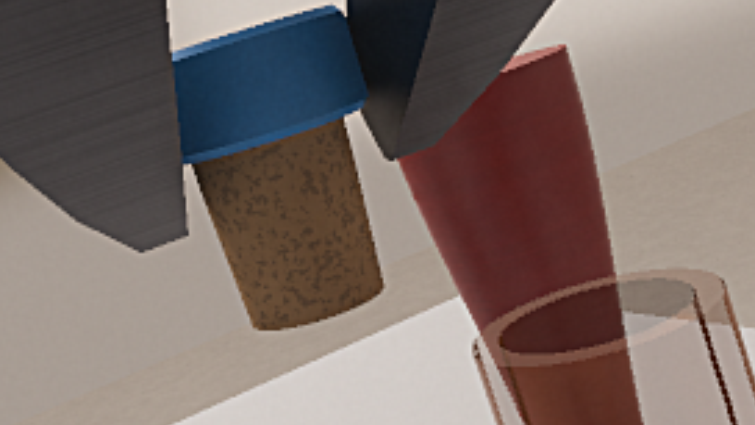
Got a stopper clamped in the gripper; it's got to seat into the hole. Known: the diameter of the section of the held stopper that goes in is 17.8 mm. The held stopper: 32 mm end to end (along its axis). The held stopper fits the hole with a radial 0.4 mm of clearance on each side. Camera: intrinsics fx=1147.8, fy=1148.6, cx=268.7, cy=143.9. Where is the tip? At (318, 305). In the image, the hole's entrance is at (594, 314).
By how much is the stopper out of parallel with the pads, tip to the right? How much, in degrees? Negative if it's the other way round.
-2
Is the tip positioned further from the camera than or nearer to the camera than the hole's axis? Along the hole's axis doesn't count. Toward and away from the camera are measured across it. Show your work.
Tip at (318, 305), hole at (594, 314)
Gap along the axis ≈ 4.2 mm
Pushed straight in, it lands at (329, 339)
Its miss has a component of 55.1 px further from the camera
Scale that way ≈ 2.52 px/mm
Offset = 55.1 / 2.52 = 21.9 mm
Answer: Further
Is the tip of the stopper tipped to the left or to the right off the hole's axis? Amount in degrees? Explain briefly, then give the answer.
Tip at (318, 305)
30 mm back along its center line: (240, 55)
If it were straight, that would be at (233, 57)
The difference has a component of 7.8 px to the right
At about 8.78 px/mm, that's 7.8 / 8.78 = 0.9 mm
Its tail end leans asin(0.9 / 30) = 2° that way, so its tip points to the left
Answer: Left, 2°
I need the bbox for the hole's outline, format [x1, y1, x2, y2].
[498, 278, 694, 354]
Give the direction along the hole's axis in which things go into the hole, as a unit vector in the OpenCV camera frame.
[0.32, 0.94, 0.06]
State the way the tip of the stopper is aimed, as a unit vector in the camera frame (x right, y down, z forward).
[0.30, 0.95, 0.07]
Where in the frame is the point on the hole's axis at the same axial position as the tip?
(580, 272)
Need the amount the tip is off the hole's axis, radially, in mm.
34.5 mm
